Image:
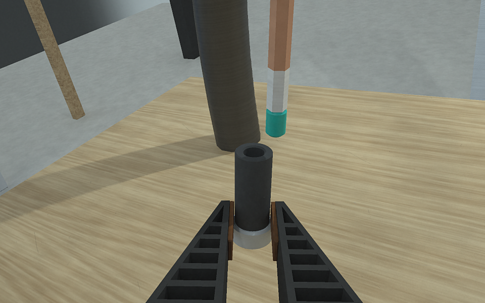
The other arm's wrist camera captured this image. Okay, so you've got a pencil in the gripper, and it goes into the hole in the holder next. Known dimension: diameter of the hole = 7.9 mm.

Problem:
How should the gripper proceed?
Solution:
Swing the pencil's back end 4.3° away from the viewer, pivoting on its leading end. Move the pencil 7.6 mm to the left. Then push it straight in.
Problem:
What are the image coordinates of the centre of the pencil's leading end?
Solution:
(275, 133)
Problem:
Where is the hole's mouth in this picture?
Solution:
(253, 151)
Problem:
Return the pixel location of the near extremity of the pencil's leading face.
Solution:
(275, 137)
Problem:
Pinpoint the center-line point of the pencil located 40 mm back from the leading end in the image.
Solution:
(281, 22)
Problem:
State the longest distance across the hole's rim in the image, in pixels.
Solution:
21 px
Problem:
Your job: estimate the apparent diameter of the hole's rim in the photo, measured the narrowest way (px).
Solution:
10 px
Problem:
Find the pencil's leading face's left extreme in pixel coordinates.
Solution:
(268, 133)
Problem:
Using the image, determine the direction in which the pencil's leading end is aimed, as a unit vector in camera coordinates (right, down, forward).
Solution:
[0.00, 0.83, 0.55]
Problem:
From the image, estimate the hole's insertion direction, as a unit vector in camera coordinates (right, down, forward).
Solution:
[-0.01, 0.87, 0.49]
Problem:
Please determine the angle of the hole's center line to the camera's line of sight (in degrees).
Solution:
60.9°
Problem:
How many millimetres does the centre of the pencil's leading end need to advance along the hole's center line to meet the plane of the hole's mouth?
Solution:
7.8 mm
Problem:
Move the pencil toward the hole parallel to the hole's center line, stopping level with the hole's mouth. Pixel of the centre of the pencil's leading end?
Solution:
(274, 152)
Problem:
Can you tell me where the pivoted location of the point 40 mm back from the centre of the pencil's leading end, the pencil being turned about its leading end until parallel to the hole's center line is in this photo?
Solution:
(281, 20)
